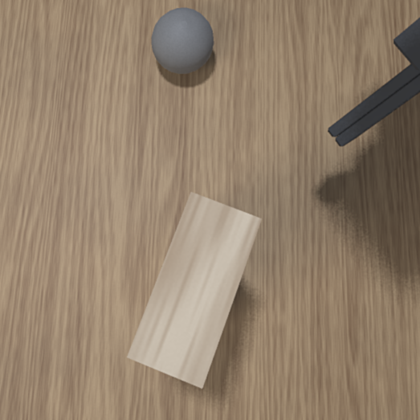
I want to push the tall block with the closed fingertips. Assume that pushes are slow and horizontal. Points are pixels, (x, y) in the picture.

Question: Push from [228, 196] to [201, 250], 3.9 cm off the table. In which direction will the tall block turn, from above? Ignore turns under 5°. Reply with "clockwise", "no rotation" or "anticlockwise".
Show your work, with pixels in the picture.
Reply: In the picture, it goes mostly down.
The center of mass is at [185, 286].
The push's line passes through the center of mass.
Pushing down, through the center of mass, slides it with almost no turn.
Answer: no rotation
